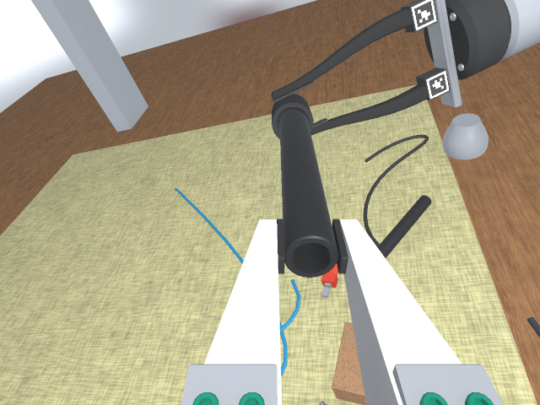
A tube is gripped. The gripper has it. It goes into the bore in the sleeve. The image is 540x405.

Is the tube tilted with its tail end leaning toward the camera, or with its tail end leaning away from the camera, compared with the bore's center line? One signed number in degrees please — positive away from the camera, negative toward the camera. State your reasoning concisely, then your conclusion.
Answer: Leading end at [293, 124]
50 mm back along its center line: [298, 160]
If it were straight, that would be at [299, 156]
The difference has a component of 4.2 px away from the camera
At about 1.96 px/mm, that's 4.2 / 1.96 = 2.1 mm
Its tail end leans asin(2.1 / 50) = 2° that way, so its leading end points toward the camera
So: 2
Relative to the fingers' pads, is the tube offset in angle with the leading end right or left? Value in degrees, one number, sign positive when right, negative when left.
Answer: 1
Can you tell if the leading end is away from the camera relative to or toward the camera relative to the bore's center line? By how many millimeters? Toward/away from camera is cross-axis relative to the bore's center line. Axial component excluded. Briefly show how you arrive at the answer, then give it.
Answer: Leading end at [293, 124], bore at [292, 123]
Gap along the axis ≈ 27.2 mm
Pushed straight in, it lands at [291, 111]
Its miss has a component of 11.8 px toward the camera
Scale that way ≈ 1.48 px/mm
Offset = 11.8 / 1.48 = 8.0 mm
So: Toward, 8.0 mm
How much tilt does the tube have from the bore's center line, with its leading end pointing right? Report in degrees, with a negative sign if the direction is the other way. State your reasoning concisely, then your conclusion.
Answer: Leading end at [293, 124]
50 mm back along its center line: [298, 160]
If it were straight, that would be at [299, 156]
The difference has a component of 2.0 px left
At about 2.13 px/mm, that's 2.0 / 2.13 = 0.9 mm
Its tail end leans asin(0.9 / 50) = 1° that way, so its leading end points right
So: 1
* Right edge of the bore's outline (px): [306, 120]
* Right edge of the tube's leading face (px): [308, 121]
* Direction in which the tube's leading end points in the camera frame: [0.01, -0.53, 0.85]
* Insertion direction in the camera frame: [0.00, -0.49, 0.87]
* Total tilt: 3°
